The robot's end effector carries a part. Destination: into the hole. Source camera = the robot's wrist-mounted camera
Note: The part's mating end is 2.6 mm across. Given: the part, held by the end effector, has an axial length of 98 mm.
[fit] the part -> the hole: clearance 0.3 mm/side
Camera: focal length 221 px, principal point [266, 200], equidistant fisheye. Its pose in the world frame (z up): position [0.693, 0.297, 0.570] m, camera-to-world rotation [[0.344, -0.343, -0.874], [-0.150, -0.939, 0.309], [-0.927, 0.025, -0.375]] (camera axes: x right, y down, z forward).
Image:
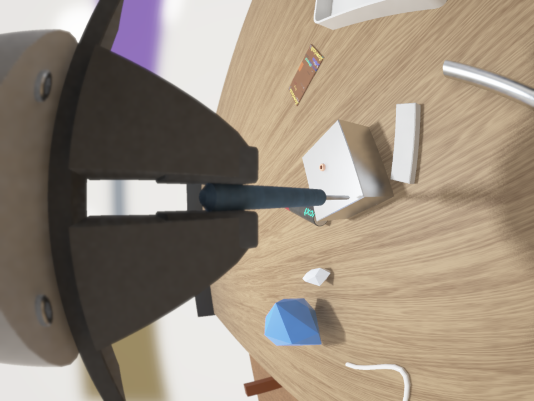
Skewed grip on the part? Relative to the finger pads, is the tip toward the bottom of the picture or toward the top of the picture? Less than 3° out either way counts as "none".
none
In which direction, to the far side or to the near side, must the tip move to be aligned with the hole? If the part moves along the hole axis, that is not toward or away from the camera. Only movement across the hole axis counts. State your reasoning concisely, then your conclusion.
Tip at [349, 197], hole at [321, 167]
Gap along the axis ≈ 2.4 mm
Pushed straight in, it lands at [352, 197]
Its miss has a component of 32.0 px to the near side
Scale that way ≈ 0.94 px/mm
Offset = 32.0 / 0.94 = 34.0 mm
So: Far side
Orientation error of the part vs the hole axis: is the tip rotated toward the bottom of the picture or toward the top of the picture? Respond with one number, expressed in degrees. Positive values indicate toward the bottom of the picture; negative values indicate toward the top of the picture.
3
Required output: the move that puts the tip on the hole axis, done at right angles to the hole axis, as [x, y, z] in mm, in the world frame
[-22.5, 32.3, 0.0]
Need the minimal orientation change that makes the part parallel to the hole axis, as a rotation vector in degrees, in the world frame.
[-8, -24, 0]
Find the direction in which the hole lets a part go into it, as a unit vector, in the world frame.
[0.00, 0.00, -1.00]
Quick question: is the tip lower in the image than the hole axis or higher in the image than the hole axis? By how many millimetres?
Lower, 19.6 mm
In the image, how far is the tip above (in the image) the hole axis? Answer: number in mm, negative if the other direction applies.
-19.6
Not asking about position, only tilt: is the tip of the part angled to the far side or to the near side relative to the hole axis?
Far side
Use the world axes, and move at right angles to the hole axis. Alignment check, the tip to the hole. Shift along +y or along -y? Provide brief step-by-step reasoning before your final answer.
Move toward the bottom of the picture ≈ -19.6 mm, along [-0.43, -0.90, 0.00]
Move to the far side ≈ 34.2 mm, along [-0.90, 0.43, 0.00]
y: -19.6 × -0.9 + 34.2 × 0.43 = 32.3 mm
So: +y
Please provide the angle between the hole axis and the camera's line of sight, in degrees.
54°
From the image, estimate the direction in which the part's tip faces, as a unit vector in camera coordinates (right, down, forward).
[0.69, -0.01, 0.73]
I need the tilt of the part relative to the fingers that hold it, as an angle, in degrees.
9°
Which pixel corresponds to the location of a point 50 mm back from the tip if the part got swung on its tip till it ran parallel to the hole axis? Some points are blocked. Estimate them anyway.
[275, 199]
